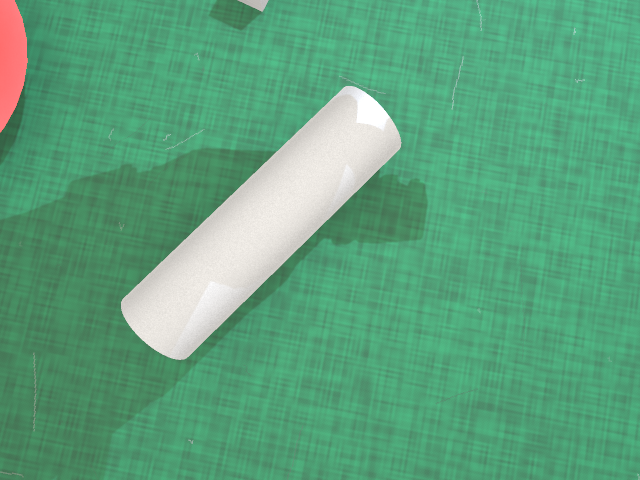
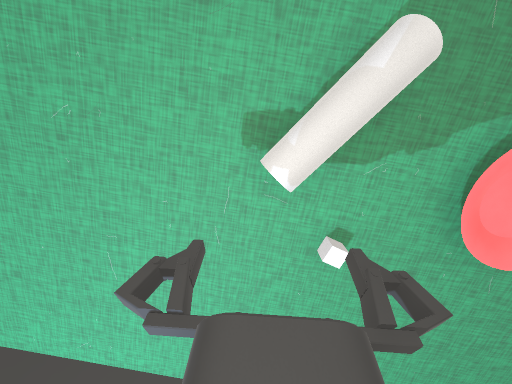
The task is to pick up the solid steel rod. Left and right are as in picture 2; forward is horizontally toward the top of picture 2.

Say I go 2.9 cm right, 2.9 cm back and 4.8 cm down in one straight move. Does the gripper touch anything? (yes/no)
no
